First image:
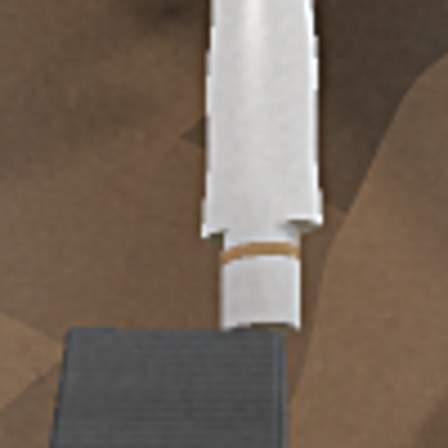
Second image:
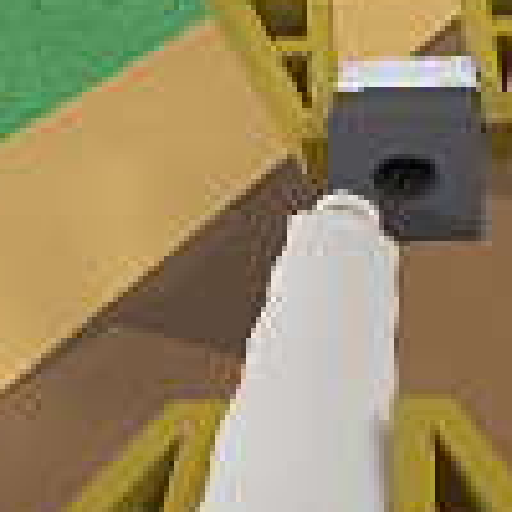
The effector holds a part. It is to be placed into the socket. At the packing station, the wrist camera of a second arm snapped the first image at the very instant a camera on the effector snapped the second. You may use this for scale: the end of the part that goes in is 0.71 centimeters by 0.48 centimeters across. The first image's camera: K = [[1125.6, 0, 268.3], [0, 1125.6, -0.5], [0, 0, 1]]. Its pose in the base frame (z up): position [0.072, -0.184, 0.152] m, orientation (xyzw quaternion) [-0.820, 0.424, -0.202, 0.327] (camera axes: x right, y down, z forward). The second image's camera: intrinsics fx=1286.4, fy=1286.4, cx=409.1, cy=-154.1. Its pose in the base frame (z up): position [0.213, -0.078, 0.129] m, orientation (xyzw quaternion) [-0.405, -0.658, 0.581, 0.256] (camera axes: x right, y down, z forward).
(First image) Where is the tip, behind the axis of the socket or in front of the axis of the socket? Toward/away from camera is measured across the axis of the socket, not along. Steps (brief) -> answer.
The first image: tip at (260, 330), socket at (183, 366)
The second image: tip at (348, 214), socket at (405, 177)
Let g be the gap along the axis, d the offset away from the first image's camera, and s the offset to the right in the first image
s ≈ 6.3 mm
In the first image it looks 3.3 mm out along the axis: 0.93 g - 0.36 d + 0.01 s = 3.3
In the second image it looks 4.3 mm out along the axis: 0.35 g + 0.92 d + 0.19 s = 4.3
Solving: g = 4.2 mm, d = 1.8 mm
Final answer: Behind

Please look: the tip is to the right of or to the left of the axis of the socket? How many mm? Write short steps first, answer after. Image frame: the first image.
Tip at (260, 330), socket at (183, 366)
Gap along the axis ≈ 4.1 mm
Pushed straight in, it lands at (258, 378)
Its miss has a component of 76.4 px to the right
Scale that way ≈ 12.08 px/mm
Offset = 76.4 / 12.08 = 6.3 mm
Final answer: 6.3 mm right

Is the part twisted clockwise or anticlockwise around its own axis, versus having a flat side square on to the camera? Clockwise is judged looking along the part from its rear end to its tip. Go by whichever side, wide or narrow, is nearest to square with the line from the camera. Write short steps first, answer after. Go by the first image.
Across its tip, its midline runs from (223, 335) to (298, 326)
Square to the camera, that would run from (219, 330) to (301, 330)
So it's rolled about 22° clockwise
Final answer: Clockwise

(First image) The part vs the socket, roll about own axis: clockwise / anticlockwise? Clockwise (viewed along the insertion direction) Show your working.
Across its tip, its midline runs from (223, 335) to (298, 326)
Matched to the socket, that would run from (219, 331) to (301, 330)
So it's rolled about 20° clockwise
Final answer: Clockwise

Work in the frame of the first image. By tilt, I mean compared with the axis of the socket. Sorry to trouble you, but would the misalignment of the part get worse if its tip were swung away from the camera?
Yes

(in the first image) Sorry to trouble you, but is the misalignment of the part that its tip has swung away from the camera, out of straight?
Yes

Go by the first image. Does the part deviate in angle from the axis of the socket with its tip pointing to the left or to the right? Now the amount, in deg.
2 deg right

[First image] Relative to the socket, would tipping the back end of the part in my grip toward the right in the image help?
Yes
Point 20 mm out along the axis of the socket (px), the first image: (200, 156)
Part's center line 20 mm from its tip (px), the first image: (261, 121)
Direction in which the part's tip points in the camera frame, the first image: [0.00, 0.84, -0.54]
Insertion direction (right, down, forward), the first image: [-0.03, 0.77, -0.64]
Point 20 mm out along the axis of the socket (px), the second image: (400, 253)
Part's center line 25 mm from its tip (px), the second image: (335, 291)
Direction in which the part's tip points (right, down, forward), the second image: [0.00, 0.02, 1.00]
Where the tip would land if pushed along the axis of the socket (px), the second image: (351, 200)
